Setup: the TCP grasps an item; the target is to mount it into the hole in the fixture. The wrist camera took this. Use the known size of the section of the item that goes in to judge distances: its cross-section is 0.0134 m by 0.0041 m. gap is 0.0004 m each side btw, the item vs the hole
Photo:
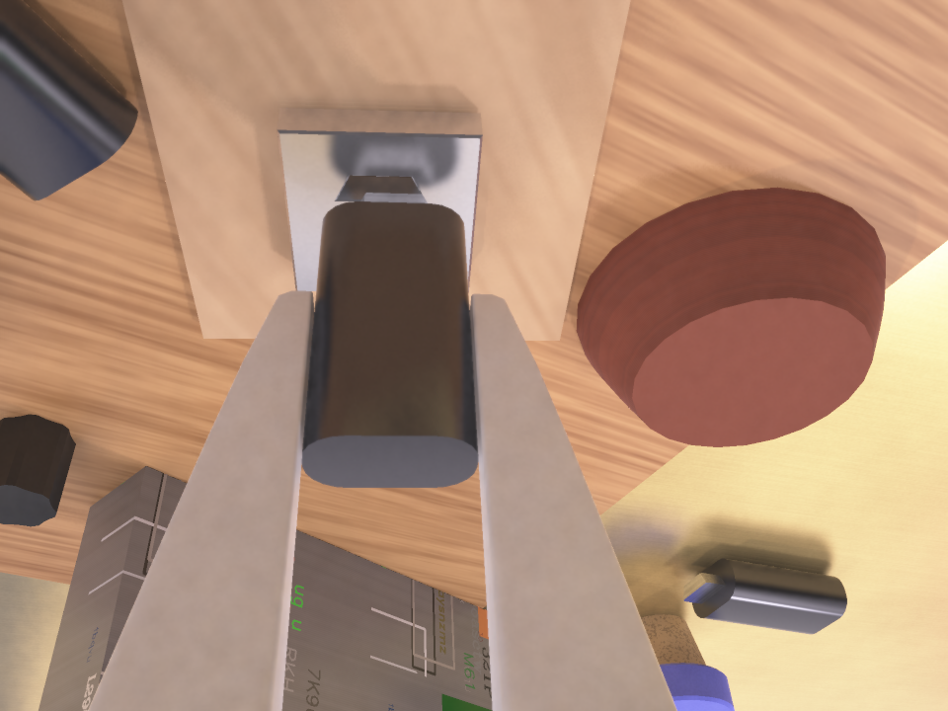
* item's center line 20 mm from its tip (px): (392, 295)

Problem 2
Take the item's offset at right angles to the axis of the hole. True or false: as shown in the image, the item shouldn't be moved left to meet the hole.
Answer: False

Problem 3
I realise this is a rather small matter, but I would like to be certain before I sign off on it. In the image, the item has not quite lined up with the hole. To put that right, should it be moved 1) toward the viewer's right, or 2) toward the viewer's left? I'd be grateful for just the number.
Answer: 2
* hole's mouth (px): (380, 189)

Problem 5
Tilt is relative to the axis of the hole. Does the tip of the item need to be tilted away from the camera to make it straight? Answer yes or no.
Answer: yes
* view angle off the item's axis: 44°
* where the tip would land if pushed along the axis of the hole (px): (394, 189)
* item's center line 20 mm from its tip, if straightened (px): (393, 289)
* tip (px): (394, 202)
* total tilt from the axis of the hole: 4°
